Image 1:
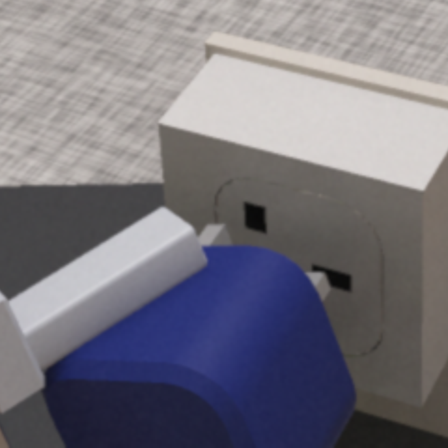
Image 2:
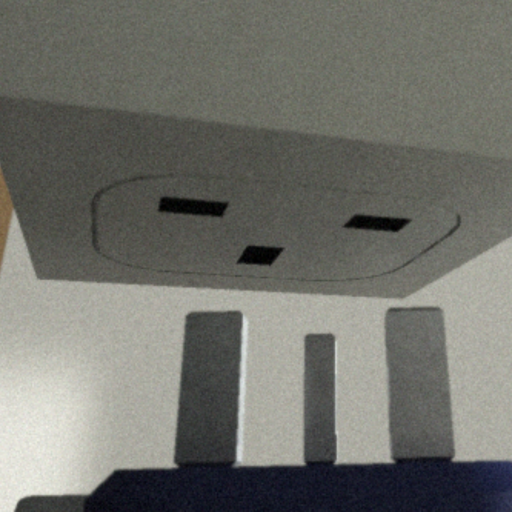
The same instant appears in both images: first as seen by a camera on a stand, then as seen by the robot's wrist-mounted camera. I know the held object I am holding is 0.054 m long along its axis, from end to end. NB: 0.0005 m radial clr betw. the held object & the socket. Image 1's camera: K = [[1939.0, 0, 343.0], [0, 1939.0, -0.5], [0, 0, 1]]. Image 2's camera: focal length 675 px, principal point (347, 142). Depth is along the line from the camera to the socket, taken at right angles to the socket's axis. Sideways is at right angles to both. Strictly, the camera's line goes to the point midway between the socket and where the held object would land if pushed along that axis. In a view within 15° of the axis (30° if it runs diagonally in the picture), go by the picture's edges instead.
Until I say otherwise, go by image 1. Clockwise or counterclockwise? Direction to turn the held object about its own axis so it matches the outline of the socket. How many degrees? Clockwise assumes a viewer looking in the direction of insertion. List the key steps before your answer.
Across its tip, its midline runs from (231, 278) to (328, 279)
Matched to the socket, that would run from (228, 264) to (331, 293)
So it's rolled about 18° counterclockwise
So: clockwise, 18 deg
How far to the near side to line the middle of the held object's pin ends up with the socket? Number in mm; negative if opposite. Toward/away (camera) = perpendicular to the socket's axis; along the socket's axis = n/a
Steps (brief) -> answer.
Image 1: tip at (279, 278), socket at (298, 269)
Image 2: tip at (318, 327), socket at (271, 239)
Let g be the gap along the axis, d the offset away from image 1's camera, and s the offset to the right in image 1
s ≈ -2.2 mm
In image 1 it looks 3.8 mm out along the axis: 0.74 g + 0.67 d = 3.8
In image 2 it looks 10.8 mm out along the axis: 0.95 g - 0.19 d + 0.24 s = 10.8
Solving: g = 10.7 mm, d = -6.1 mm
So: -6.1
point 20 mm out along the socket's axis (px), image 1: (257, 331)
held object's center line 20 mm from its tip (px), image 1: (236, 343)
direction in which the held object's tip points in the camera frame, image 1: [0.39, -0.52, 0.76]
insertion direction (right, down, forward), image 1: [0.39, -0.52, 0.76]
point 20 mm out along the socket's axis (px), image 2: (266, 406)
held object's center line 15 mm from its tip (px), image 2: (318, 459)
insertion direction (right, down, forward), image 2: [-0.02, -0.90, 0.43]
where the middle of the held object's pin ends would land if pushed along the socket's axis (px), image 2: (318, 245)
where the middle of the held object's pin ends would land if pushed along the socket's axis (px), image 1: (301, 246)
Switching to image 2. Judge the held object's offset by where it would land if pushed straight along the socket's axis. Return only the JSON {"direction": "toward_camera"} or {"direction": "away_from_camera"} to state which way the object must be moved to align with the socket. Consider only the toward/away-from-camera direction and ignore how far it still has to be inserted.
{"direction": "toward_camera"}
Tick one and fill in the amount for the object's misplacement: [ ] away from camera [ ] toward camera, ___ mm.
Away from camera, 2.3 mm
